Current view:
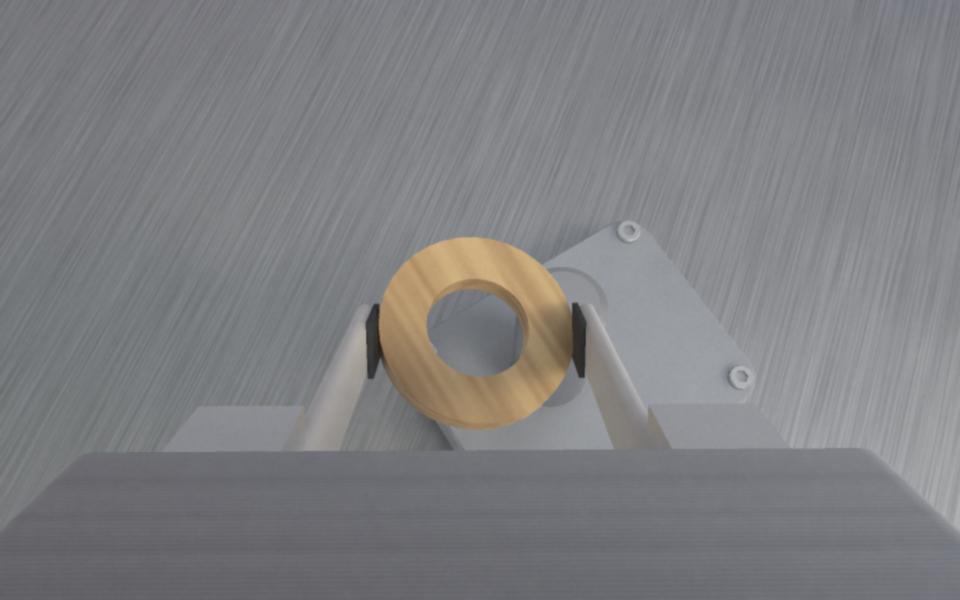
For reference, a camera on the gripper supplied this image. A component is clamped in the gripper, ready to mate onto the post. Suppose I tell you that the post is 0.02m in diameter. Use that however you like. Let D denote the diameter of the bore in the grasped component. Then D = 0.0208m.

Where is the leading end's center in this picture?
(473, 335)
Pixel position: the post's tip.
(563, 305)
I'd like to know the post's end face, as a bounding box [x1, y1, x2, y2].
[526, 271, 600, 339]
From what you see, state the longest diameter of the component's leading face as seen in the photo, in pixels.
193
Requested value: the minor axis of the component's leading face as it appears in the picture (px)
177
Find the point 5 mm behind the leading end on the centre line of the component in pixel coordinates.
(477, 327)
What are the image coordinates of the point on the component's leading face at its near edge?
(461, 428)
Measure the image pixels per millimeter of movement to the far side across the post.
4.3
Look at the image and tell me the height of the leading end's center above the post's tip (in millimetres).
6.6
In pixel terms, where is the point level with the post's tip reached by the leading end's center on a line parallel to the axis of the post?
(473, 346)
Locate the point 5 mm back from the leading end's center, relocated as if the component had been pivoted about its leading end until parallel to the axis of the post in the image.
(473, 327)
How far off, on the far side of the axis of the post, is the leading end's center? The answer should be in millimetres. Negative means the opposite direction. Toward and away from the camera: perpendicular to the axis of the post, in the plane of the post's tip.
-11.7
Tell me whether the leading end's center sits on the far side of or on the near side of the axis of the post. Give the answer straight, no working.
near side
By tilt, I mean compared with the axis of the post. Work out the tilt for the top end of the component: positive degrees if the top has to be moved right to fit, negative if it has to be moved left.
-10°
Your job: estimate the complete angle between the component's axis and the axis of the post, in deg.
10
